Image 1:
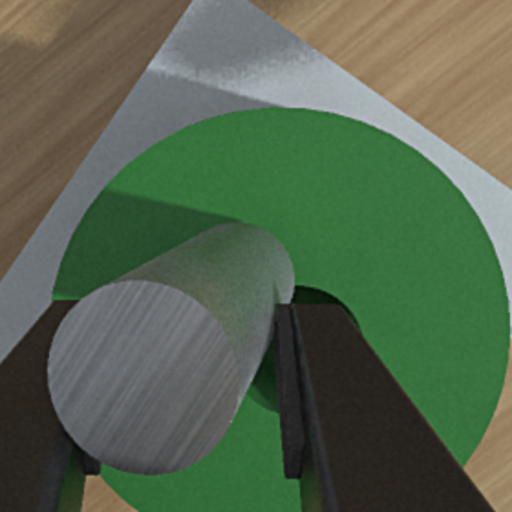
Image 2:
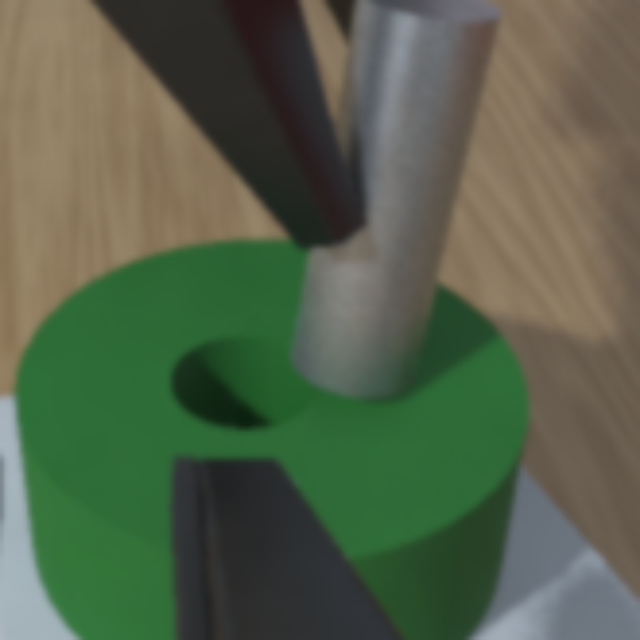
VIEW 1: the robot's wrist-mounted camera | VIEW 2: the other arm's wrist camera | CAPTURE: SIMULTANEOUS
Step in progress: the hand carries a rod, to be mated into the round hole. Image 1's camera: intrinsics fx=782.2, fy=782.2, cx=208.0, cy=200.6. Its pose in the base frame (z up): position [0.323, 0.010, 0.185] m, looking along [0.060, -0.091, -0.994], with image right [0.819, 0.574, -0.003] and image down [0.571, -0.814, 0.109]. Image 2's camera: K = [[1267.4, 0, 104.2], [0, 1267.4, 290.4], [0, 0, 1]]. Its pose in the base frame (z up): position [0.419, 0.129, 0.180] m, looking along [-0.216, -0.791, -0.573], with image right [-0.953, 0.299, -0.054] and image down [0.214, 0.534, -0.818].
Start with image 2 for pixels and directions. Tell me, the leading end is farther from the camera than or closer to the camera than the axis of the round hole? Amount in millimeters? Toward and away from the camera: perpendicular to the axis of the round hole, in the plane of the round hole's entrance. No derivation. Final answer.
Farther, 3 mm
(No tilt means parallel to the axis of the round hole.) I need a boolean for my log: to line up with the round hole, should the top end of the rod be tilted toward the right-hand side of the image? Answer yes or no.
no
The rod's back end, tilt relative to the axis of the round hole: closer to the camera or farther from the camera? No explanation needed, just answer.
Farther
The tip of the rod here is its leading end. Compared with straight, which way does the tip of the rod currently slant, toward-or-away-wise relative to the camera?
Toward the camera
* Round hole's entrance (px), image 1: (297, 351)
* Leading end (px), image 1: (237, 278)
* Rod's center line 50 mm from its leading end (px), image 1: (161, 357)
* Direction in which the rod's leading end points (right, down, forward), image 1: [0.20, -0.07, 0.98]
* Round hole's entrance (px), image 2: (243, 380)
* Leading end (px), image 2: (352, 365)
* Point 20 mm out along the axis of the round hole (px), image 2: (244, 276)
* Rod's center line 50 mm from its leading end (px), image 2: (418, 55)
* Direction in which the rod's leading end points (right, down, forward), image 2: [-0.09, 0.89, 0.46]
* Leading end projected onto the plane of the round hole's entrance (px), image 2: (351, 375)
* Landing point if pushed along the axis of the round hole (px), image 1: (237, 276)
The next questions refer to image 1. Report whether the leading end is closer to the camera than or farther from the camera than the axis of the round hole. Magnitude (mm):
Closer, 16 mm
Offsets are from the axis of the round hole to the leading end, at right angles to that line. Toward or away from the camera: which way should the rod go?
Away from the camera
